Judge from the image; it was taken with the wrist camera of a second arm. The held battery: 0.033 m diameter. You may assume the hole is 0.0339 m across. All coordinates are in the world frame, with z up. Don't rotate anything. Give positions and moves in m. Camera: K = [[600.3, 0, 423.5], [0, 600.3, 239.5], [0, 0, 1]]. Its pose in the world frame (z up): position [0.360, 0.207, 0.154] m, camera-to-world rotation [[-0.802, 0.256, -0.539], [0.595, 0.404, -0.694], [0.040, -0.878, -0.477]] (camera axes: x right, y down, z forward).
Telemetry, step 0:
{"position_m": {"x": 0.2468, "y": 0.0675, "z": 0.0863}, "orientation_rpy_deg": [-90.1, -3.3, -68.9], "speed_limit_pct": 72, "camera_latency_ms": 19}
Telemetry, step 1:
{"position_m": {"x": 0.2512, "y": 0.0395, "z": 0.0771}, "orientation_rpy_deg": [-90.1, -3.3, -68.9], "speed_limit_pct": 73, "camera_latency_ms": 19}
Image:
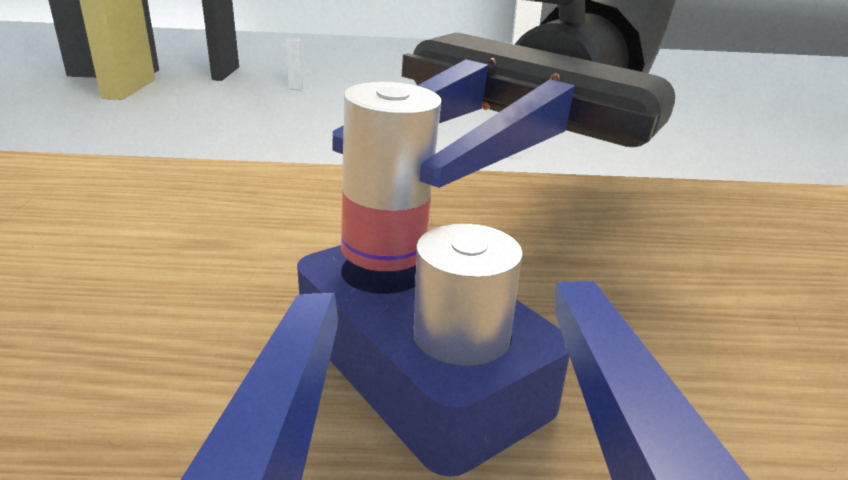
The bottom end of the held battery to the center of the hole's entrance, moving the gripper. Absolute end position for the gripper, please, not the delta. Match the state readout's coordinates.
{"x": 0.2518, "y": 0.0409, "z": 0.0681}
